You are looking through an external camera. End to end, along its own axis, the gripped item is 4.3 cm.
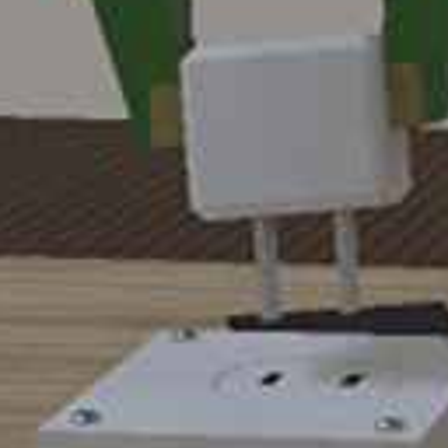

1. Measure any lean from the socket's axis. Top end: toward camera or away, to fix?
toward

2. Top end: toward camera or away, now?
away

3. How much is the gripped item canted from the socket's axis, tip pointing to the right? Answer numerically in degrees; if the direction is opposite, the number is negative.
3

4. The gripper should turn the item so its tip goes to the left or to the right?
So the tip goes to the left.

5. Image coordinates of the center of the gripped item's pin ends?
(311, 316)

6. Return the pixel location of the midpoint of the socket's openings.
(312, 379)

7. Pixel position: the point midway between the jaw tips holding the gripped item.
(295, 136)

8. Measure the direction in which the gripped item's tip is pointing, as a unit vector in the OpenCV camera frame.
[0.09, 1.00, -0.05]

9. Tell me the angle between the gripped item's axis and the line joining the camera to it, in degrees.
87

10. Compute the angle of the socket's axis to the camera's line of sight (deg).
75

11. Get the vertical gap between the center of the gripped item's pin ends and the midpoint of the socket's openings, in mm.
10.1

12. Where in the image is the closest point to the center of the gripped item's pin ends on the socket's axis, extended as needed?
(311, 315)

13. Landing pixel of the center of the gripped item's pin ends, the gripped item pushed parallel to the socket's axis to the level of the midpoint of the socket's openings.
(312, 379)

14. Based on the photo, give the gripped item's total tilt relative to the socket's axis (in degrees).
12

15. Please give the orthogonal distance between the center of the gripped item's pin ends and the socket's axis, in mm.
0.1
